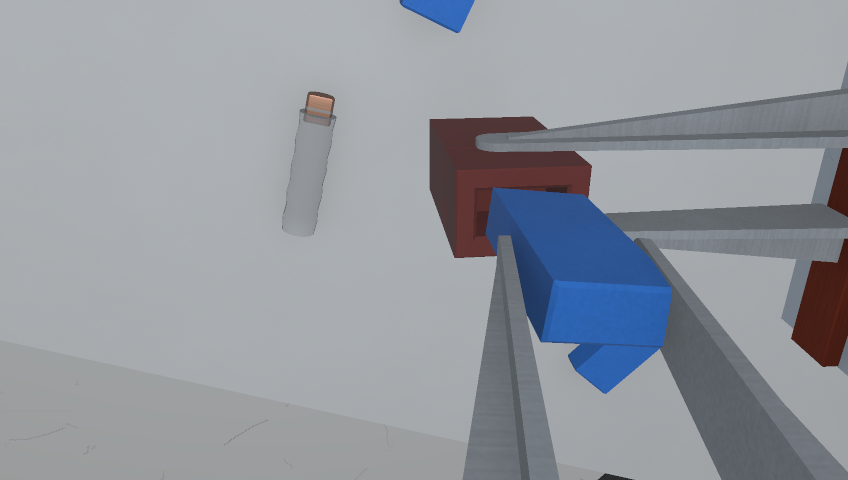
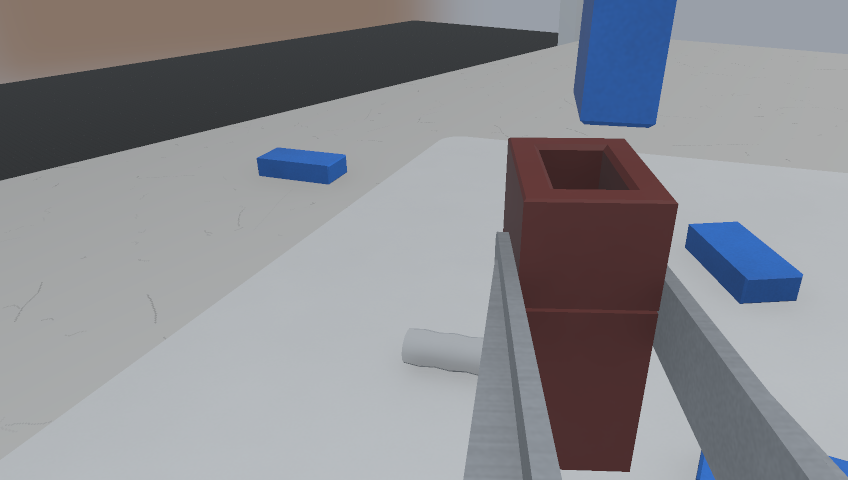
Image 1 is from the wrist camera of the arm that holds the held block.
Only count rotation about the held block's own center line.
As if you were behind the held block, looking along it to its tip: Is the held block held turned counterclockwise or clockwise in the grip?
clockwise
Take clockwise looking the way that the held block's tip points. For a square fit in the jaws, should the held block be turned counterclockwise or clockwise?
counterclockwise
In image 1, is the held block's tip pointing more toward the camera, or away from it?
away
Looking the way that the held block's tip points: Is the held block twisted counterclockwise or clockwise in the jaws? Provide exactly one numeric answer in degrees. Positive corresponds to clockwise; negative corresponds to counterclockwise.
6
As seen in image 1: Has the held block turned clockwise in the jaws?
yes
